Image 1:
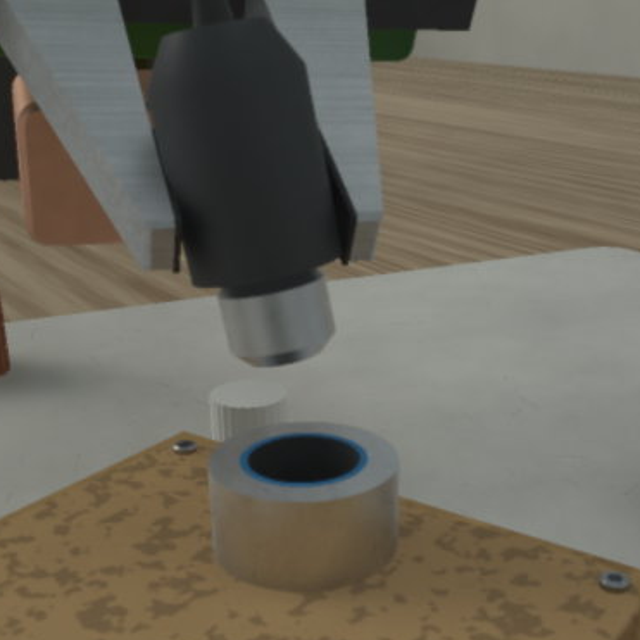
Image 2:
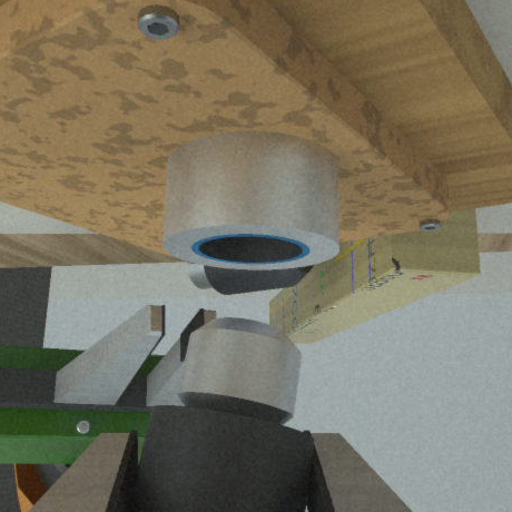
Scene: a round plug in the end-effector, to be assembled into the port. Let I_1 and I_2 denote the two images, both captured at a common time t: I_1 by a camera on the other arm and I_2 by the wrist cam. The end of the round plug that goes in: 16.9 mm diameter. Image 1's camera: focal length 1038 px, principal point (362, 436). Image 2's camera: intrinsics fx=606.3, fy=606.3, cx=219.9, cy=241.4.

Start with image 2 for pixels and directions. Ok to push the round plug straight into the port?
No. Swing the round plug's rear end 8° right and 8° away from the camera, pivoting on its tip. Shift the round plug 8 mm away from the camera. Then guide it straight in.
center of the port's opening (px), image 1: (303, 458)
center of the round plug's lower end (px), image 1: (286, 355)
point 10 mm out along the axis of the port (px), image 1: (302, 399)
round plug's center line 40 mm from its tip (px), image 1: (228, 91)
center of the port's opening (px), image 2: (250, 250)
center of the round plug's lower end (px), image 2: (248, 330)
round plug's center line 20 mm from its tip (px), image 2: (224, 468)
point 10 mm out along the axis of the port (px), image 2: (249, 308)
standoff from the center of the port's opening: 15 mm
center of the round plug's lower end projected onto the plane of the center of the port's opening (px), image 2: (250, 238)
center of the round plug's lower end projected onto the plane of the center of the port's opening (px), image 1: (289, 440)

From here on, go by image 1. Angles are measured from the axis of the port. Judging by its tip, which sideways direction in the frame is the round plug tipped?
Right

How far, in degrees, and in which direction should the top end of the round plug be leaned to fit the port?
10° to the right
